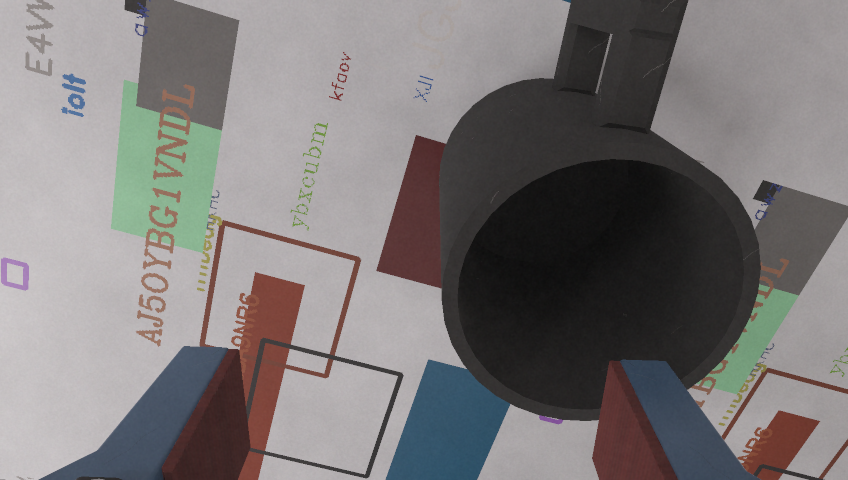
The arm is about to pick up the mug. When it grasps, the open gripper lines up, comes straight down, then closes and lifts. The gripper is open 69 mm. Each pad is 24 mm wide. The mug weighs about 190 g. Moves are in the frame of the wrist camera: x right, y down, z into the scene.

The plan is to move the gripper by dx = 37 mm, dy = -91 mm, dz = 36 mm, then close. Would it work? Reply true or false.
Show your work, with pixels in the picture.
Open fingertips: (434, 6) and (703, 13)
Their height above the table: 41 mm
Way in: clear.
The fingers overlap it by 35 mm from their tips.
Width at the pads: 11 mm
Once gripped, the pads press on it head-on.
Weight: about 190 g
Center of mass: (561, 196), 50 mm horizontally from the middle of where it's gripped
The pads can hold that.
Answer: true
